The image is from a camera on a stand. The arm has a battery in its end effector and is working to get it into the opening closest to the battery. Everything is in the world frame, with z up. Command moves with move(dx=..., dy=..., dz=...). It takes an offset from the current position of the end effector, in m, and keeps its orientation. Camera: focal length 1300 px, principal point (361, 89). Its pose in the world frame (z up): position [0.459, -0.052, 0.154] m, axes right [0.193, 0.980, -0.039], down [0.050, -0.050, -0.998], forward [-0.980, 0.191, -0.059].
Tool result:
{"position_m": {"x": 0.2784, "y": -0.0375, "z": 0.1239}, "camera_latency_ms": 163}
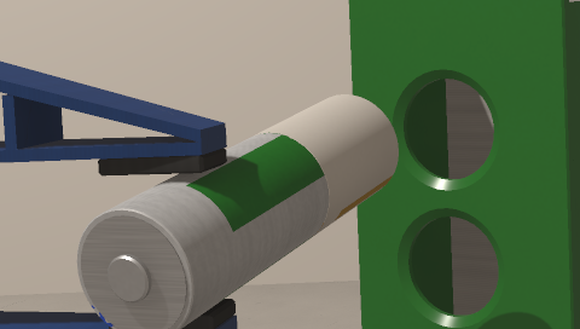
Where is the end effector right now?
{"x": 0.2784, "y": -0.0375, "z": 0.1239}
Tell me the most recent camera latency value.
163 ms
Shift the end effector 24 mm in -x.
move(dx=-0.0240, dy=0.0000, dz=0.0000)
